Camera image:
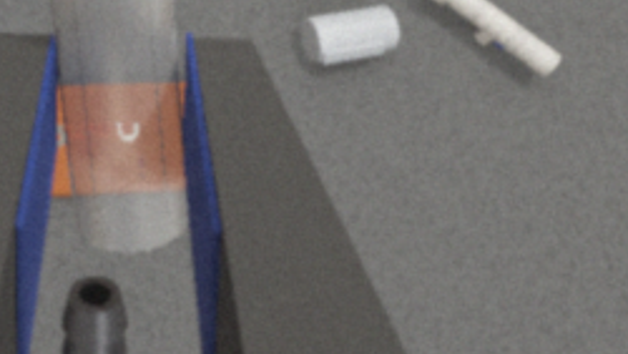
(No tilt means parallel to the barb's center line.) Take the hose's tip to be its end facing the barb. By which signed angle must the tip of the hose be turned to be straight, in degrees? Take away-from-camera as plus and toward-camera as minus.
+2°

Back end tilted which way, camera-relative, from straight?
Away from the camera.

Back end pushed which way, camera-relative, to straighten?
Toward the camera.

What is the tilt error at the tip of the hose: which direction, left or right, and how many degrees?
Right, 7°

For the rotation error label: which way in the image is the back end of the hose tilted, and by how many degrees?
Left, 7°

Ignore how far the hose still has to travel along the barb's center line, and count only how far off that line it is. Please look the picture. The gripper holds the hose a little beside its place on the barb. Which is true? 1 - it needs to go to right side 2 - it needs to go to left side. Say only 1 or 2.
2
